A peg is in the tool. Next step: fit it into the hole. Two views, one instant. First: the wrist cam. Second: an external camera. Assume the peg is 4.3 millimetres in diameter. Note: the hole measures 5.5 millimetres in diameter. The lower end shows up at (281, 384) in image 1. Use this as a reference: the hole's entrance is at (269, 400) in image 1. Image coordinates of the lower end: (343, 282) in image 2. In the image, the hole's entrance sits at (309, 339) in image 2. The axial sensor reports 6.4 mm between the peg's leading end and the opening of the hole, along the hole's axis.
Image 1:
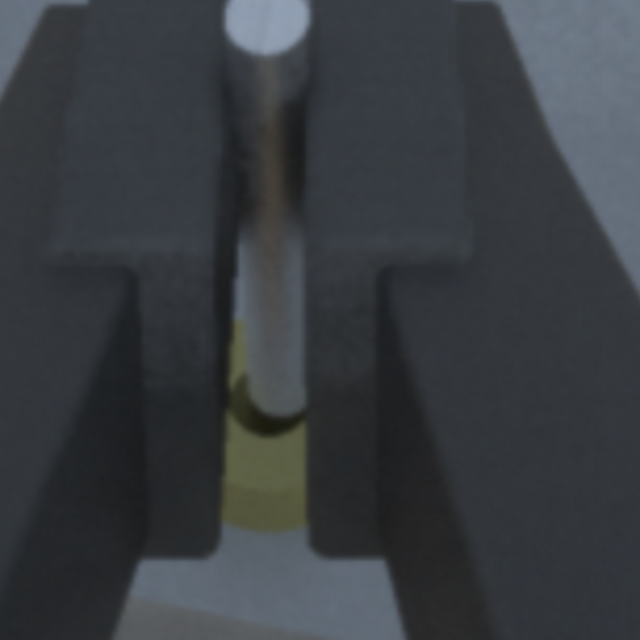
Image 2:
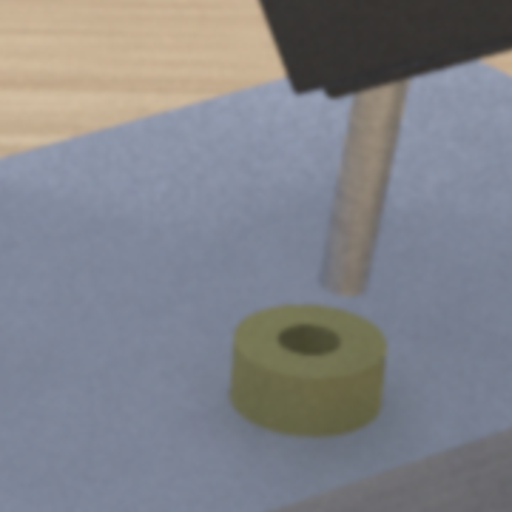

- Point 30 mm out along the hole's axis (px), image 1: (256, 154)
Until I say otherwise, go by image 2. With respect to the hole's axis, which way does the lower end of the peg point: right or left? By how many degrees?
Left, 5.1°
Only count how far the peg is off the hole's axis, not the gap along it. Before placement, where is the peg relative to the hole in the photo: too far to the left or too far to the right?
It's too far to the right.
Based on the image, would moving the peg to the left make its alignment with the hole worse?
No
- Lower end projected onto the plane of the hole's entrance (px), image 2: (337, 345)
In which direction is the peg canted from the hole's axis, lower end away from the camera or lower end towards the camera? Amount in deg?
Away, 3.1°
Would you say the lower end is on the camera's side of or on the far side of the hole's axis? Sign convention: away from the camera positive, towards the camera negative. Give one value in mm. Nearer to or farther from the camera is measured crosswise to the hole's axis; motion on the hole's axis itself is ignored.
-0.6
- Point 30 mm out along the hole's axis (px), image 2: (333, 29)
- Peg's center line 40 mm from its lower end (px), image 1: (269, 92)
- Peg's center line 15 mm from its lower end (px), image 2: (372, 133)
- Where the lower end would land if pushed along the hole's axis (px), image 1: (283, 431)
